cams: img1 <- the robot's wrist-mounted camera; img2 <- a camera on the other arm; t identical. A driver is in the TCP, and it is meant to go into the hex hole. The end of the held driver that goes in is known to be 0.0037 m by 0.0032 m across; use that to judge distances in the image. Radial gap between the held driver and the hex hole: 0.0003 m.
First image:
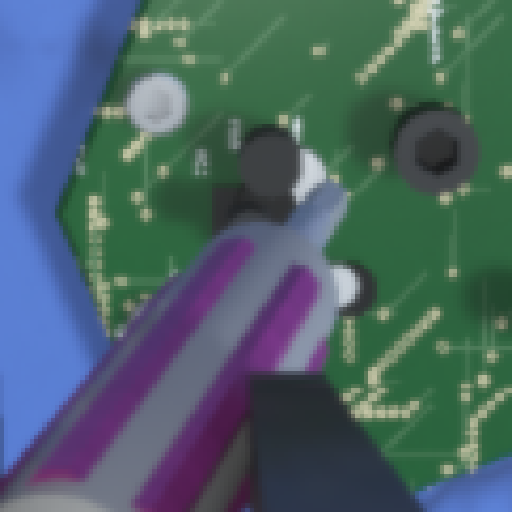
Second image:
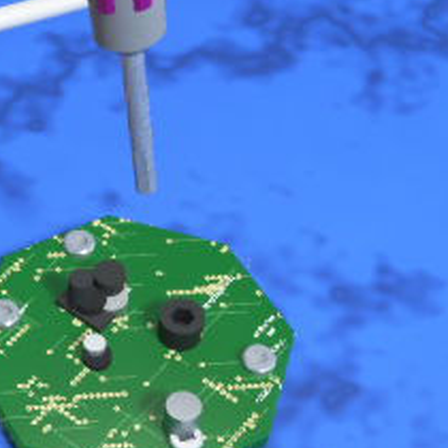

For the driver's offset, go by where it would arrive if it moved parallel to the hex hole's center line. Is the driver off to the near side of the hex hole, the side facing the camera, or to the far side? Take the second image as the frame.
far

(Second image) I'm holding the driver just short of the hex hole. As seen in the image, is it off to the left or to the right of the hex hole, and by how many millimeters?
To the left, 10.0 mm

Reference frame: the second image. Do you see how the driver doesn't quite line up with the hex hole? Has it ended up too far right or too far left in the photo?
It's ended up too far left.

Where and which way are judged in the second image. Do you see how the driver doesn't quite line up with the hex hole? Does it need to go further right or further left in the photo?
It needs to go further right.

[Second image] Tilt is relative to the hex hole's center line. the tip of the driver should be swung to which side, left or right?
left

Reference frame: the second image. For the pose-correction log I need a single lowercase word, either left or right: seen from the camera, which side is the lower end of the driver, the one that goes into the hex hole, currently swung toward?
right

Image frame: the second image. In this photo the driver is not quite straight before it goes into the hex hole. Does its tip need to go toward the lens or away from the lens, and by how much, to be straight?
Away from the lens, 4°
